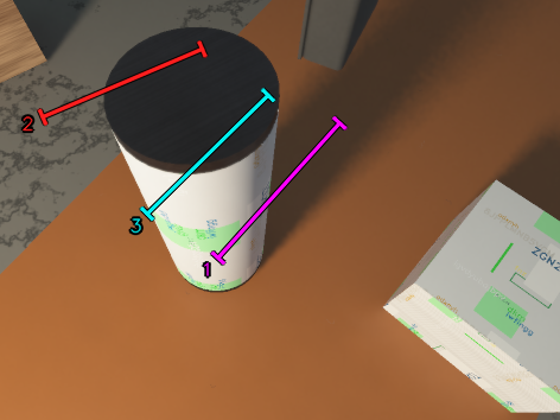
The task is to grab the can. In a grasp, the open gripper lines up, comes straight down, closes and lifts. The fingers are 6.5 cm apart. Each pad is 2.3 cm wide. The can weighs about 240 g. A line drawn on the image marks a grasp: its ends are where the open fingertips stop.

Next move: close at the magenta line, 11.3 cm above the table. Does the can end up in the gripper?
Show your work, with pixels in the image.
Open fingertips: (218, 257) and (339, 123)
Way in: clear.
The fingers overlap it by 2.1 cm from their tips.
They meet a corner or a slope.
That's too steep for friction to hold.
Answer: No
